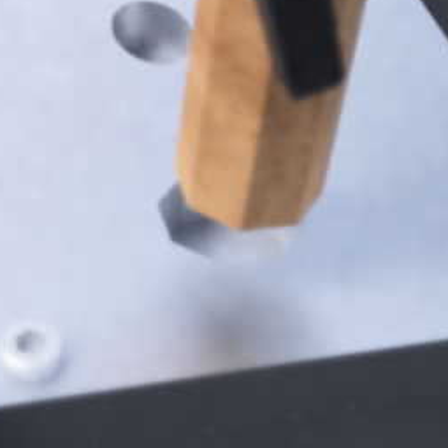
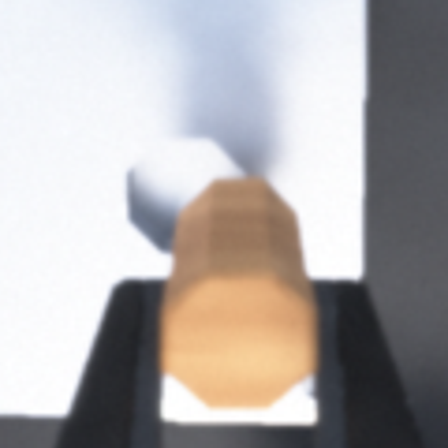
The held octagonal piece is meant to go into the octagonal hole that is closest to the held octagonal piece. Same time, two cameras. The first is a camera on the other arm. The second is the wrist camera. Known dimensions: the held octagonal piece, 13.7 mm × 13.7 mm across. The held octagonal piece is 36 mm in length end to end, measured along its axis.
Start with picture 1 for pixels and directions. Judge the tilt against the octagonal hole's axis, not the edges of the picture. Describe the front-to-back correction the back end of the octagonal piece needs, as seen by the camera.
Leaning away from the camera
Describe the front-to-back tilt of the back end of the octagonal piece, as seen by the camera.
Leaning toward the camera
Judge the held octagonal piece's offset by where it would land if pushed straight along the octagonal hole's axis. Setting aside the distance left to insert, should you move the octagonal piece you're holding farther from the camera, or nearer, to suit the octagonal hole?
Farther
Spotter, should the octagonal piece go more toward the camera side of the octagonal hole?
No
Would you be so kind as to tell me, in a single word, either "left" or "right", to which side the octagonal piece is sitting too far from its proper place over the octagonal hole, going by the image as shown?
right
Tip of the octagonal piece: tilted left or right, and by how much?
Left by 2°
